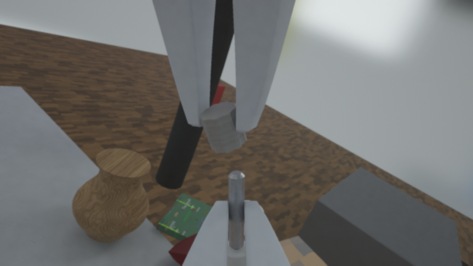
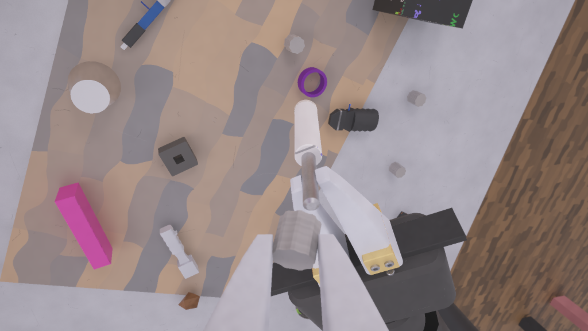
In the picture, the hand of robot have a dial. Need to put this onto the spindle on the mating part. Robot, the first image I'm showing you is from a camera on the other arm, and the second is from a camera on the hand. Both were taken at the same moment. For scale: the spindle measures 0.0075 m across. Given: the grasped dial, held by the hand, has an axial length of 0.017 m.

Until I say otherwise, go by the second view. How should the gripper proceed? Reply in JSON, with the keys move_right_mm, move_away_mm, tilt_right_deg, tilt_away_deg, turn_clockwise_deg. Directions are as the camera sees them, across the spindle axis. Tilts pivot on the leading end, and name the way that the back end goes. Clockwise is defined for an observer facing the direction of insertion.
{"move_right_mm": 4.8, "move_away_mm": 3.2, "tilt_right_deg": 12, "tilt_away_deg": -16, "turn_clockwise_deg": 0}
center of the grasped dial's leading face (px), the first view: (229, 143)
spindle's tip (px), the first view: (236, 172)
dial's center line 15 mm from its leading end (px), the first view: (219, 114)
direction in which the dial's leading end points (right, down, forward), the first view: [0.29, 0.85, 0.45]
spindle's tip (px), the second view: (311, 206)
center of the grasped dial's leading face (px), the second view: (300, 221)
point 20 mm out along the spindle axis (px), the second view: (313, 240)
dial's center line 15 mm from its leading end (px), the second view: (293, 255)
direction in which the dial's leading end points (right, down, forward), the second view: [0.19, -0.76, 0.62]
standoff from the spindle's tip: 12.6 mm
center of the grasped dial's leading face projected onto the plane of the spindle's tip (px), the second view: (300, 201)
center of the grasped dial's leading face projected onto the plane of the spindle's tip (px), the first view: (229, 168)

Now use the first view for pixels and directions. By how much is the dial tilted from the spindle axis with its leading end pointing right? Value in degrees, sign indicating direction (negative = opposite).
17

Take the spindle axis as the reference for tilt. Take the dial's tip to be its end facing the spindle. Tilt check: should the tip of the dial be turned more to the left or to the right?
left
